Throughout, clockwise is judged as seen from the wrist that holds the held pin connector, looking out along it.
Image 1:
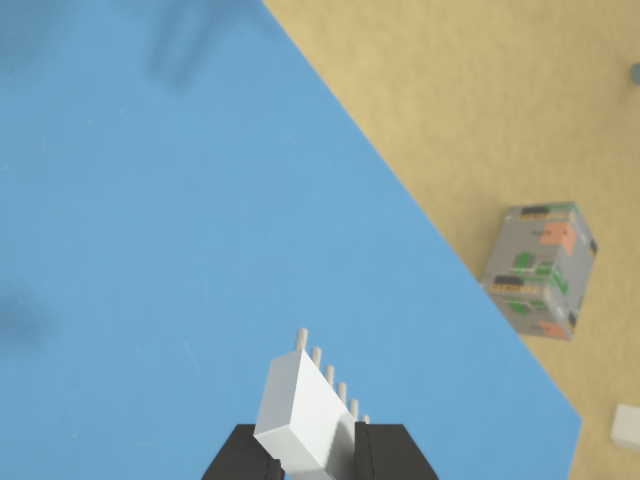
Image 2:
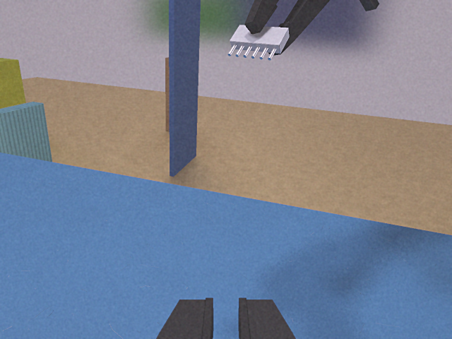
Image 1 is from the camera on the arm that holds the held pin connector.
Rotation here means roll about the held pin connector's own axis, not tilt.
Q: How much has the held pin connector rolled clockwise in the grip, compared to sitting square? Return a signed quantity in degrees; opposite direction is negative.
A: -29

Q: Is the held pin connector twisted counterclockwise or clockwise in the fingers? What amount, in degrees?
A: Counterclockwise, 29 deg
